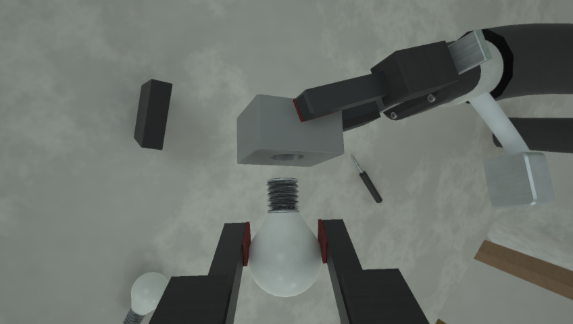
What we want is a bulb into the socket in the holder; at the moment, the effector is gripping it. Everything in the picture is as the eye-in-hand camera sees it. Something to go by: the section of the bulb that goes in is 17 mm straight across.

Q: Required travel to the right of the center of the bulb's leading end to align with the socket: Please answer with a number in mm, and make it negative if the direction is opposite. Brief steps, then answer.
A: Leading end at [282, 179], socket at [287, 157]
Gap along the axis ≈ 11.7 mm
Pushed straight in, it lands at [281, 157]
Its miss has a component of 5.5 px to the left
Scale that way ≈ 1.92 px/mm
Offset = 5.5 / 1.92 = 2.9 mm
Final answer: 2.9
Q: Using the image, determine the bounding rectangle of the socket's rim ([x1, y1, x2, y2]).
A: [270, 153, 304, 160]
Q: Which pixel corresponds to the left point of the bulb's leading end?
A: [267, 180]
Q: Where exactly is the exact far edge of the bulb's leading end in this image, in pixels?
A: [282, 181]
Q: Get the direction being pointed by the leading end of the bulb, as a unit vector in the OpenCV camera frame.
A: [-0.03, -0.98, 0.19]
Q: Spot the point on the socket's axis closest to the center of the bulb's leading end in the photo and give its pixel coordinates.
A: [288, 179]
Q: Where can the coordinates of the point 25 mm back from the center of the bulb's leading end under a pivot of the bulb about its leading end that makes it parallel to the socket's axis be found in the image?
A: [284, 229]
